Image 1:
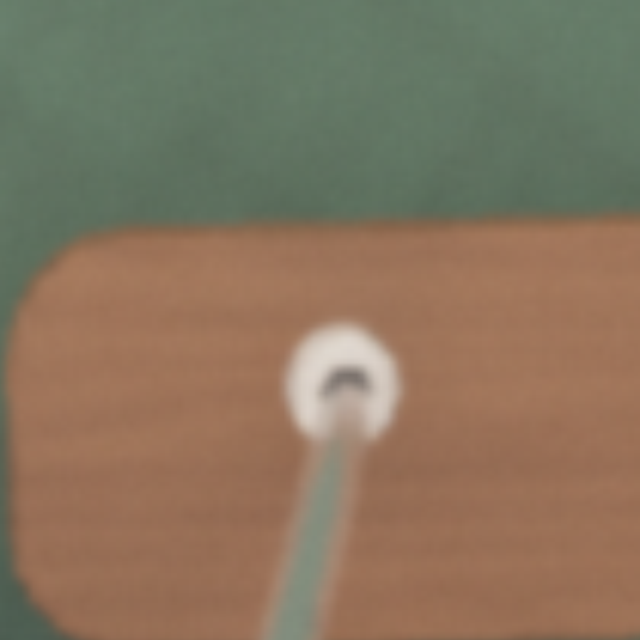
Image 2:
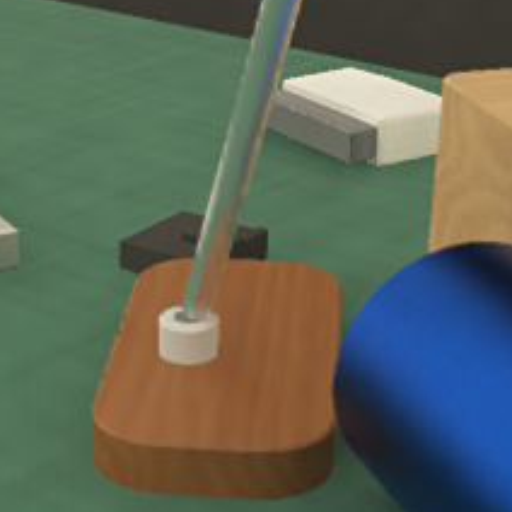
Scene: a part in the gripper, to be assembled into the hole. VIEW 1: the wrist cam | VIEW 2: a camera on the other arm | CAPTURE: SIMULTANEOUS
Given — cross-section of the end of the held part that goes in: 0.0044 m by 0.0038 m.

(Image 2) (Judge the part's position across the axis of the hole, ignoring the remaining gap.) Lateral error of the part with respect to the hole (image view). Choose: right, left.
Right

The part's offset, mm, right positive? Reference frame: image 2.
1.1 mm
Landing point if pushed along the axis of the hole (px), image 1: (346, 408)
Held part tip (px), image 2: (196, 312)

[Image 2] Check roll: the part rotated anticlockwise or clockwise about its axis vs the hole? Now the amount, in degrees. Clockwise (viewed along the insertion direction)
Clockwise, 18°
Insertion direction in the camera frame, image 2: [0.01, 0.88, 0.48]
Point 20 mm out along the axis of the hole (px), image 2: (189, 179)

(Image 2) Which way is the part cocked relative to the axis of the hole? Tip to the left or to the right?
Left
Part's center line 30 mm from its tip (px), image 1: (303, 589)
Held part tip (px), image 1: (347, 410)
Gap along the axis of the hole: 0.07 cm
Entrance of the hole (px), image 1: (346, 394)
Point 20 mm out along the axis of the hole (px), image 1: (377, 444)
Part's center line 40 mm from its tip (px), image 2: (266, 55)

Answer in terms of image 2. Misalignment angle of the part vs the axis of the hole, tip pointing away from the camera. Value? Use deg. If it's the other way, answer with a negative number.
13

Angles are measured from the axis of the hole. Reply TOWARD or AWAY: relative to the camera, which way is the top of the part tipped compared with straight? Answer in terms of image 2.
TOWARD
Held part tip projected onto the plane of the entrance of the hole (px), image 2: (196, 316)
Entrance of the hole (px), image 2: (188, 316)

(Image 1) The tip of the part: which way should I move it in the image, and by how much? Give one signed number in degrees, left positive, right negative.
11°

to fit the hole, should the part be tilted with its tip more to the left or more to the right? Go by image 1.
left
